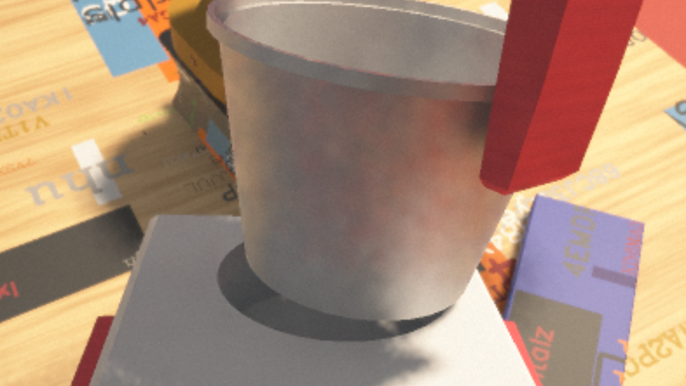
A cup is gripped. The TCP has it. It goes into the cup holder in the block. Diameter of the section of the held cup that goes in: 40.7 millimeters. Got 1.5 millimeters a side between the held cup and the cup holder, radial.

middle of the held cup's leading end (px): (357, 256)
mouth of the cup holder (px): (335, 274)
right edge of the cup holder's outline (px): (453, 284)
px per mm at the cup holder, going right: 5.4
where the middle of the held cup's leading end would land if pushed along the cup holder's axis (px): (355, 277)
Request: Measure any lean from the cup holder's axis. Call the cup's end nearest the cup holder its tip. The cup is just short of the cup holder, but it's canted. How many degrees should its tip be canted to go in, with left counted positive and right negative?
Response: -4°
